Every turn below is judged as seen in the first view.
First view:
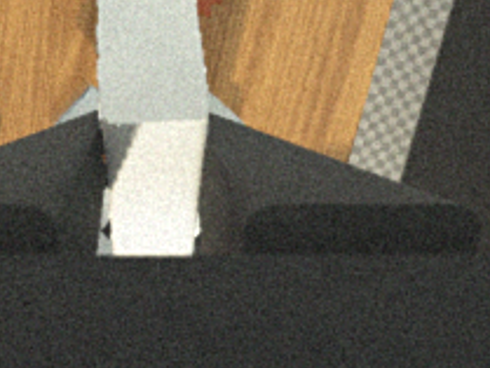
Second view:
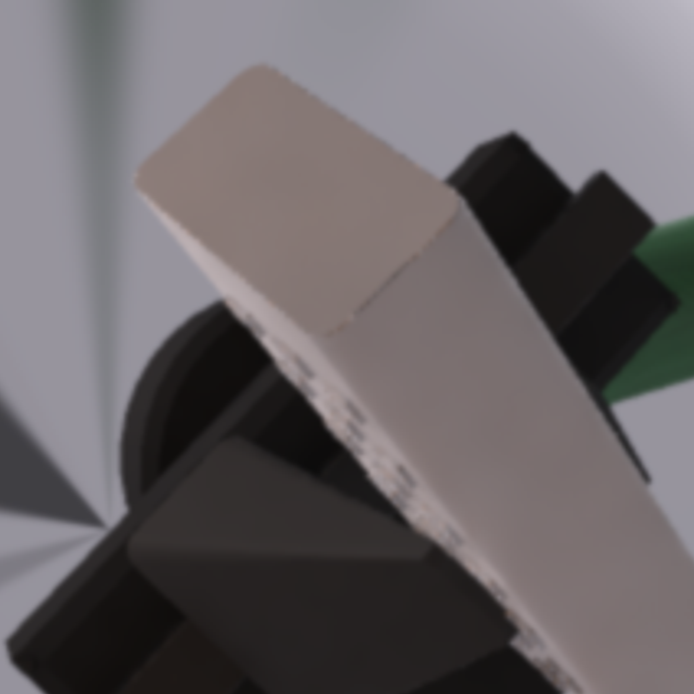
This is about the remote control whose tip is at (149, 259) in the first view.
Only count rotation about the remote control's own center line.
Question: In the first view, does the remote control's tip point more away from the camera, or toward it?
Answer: Away
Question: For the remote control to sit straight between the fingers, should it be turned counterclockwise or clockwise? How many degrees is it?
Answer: Clockwise, 4°
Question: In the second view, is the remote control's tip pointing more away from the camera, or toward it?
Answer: Toward
